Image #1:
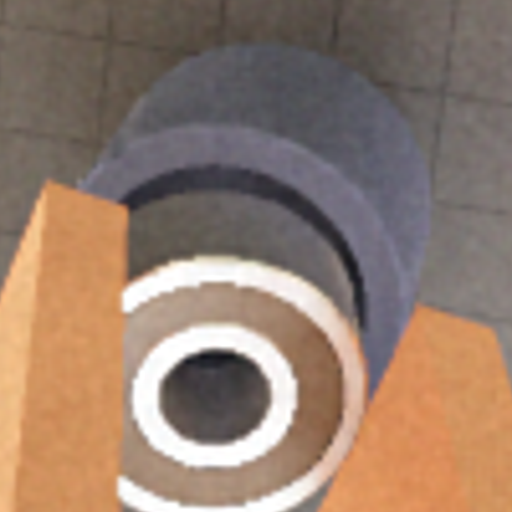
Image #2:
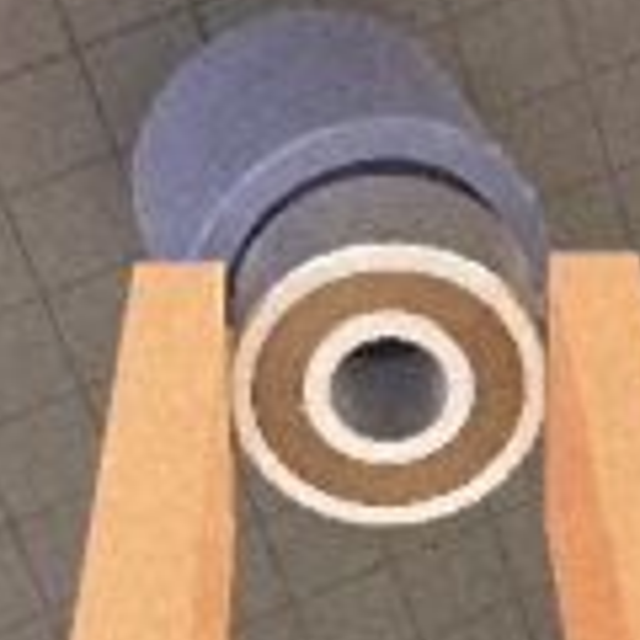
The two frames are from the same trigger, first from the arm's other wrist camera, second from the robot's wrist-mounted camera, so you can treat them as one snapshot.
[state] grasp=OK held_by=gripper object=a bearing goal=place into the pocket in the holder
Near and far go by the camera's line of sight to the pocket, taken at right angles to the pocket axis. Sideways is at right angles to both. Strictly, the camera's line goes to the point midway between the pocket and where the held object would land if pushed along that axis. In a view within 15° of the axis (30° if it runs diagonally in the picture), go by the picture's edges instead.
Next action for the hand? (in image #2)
Tilt the bearing's tail end 12.5° to the right and 6.3° further from the camera, pivoting on its leading end. Then guide it straight in.

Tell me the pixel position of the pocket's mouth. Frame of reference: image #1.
(222, 301)

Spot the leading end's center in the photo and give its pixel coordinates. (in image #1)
(210, 320)

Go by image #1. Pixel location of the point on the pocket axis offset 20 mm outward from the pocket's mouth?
(163, 433)

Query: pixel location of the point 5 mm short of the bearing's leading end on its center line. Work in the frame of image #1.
(212, 358)

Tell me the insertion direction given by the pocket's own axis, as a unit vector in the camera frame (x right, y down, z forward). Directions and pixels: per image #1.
[0.20, -0.22, 0.95]

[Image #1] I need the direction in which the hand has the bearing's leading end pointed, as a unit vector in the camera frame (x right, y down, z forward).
[-0.03, -0.32, 0.95]

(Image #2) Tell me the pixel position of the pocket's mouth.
(369, 295)

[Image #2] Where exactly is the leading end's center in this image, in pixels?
(384, 311)

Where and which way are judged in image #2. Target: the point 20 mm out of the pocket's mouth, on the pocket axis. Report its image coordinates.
(456, 458)

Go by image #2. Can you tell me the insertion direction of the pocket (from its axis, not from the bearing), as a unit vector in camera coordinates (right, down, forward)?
[-0.27, -0.32, 0.91]

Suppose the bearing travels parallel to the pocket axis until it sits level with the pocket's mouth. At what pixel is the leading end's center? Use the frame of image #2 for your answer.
(372, 290)

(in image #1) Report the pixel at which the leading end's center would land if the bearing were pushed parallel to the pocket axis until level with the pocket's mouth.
(218, 303)
